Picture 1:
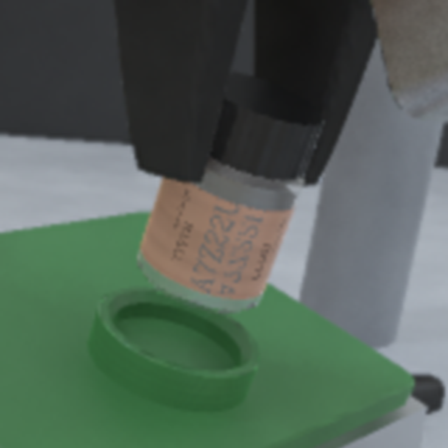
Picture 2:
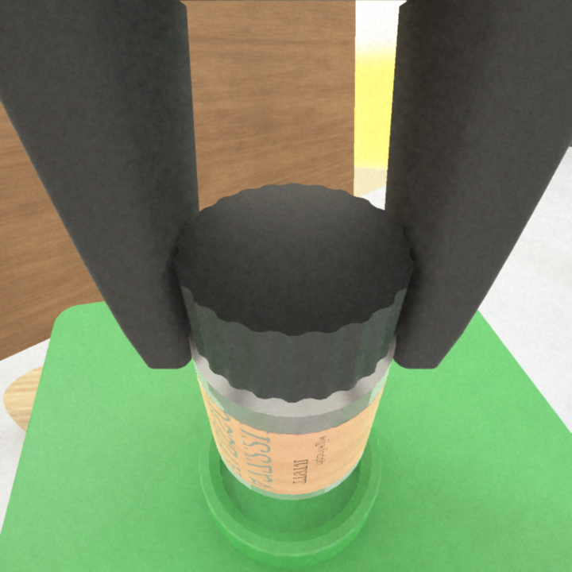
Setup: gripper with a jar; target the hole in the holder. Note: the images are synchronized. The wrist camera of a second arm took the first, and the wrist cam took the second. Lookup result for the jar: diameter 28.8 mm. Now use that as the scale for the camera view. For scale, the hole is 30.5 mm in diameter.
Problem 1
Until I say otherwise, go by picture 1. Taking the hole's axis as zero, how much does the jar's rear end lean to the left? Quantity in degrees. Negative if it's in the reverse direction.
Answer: 0.0
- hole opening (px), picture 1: (181, 329)
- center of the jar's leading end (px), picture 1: (196, 284)
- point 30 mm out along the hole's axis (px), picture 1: (223, 209)
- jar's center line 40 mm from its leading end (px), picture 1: (256, 114)
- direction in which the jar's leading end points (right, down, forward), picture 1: [-0.33, 0.80, 0.50]
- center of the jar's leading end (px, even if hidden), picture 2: (290, 423)
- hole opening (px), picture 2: (290, 448)
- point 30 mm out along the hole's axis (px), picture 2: (291, 368)
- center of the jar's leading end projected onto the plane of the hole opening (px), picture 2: (290, 448)
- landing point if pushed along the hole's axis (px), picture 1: (181, 329)
